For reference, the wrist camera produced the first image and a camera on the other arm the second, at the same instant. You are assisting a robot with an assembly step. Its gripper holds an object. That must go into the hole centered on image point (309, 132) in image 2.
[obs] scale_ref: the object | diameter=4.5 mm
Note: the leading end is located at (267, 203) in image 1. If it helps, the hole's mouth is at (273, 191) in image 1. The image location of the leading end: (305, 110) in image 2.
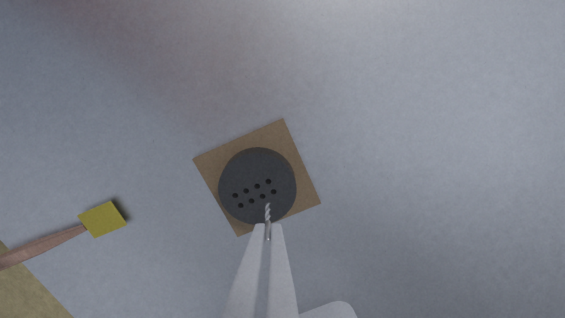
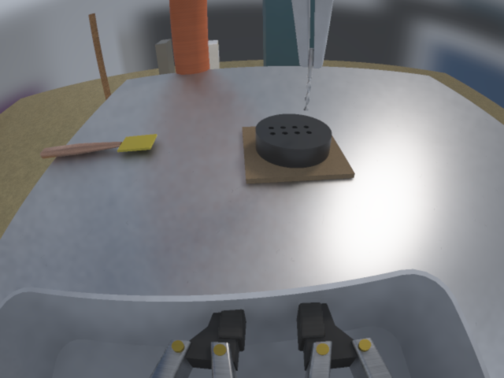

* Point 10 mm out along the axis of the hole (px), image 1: (273, 196)
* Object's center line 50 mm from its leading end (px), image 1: (267, 236)
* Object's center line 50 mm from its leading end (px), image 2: (311, 55)
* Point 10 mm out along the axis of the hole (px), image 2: (309, 122)
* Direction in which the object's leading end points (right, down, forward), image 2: [-0.01, 0.79, 0.61]
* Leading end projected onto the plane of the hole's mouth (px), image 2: (304, 131)
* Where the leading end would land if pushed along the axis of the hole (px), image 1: (268, 192)
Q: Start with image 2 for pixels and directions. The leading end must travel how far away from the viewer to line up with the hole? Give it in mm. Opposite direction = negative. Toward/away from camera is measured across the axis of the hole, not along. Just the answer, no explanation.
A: -0.2
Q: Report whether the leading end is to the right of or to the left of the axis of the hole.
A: Left
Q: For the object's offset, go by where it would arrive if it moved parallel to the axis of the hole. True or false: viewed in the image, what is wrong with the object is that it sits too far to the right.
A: False
